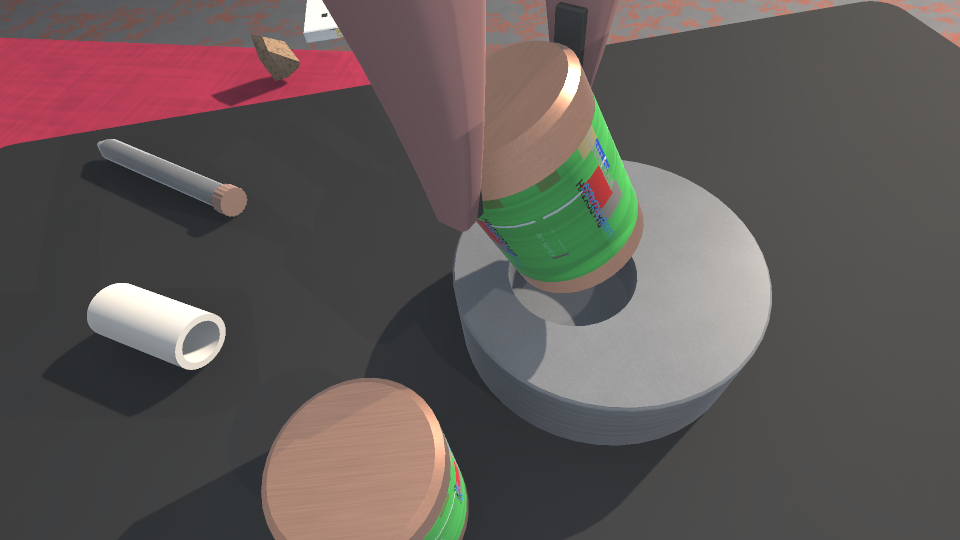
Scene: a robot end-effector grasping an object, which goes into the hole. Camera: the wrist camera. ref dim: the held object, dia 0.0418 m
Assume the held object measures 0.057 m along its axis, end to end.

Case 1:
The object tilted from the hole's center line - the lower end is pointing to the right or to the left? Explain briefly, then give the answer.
Lower end at (577, 238)
50 mm back along its center line: (504, 119)
If it were straight, that would be at (594, 97)
The difference has a component of 87.6 px to the left
At about 4.26 px/mm, that's 87.6 / 4.26 = 20.6 mm
Its upper end leans asin(20.6 / 50) = 24° that way, so its lower end points to the right
=> Right

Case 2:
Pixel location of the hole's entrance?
(571, 270)

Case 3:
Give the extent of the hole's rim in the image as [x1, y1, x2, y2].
[508, 223, 637, 325]

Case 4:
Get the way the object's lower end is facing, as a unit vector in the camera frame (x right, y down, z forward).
[0.48, 0.52, 0.71]

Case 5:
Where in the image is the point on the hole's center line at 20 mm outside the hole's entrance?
(576, 232)

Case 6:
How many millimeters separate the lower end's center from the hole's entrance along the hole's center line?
16.8 mm

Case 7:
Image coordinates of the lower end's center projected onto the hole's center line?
(575, 239)

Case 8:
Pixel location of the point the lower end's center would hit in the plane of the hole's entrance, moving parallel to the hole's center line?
(573, 269)
